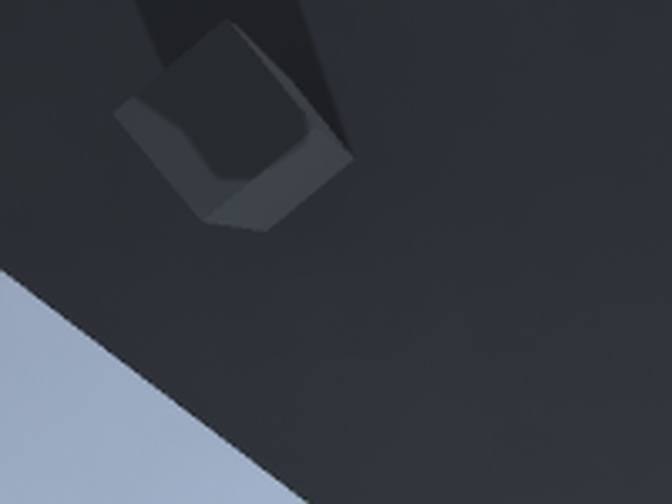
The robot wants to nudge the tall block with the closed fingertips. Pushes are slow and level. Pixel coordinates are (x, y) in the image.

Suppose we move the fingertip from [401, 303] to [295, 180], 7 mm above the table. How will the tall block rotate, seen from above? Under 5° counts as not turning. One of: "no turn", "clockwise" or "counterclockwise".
no turn
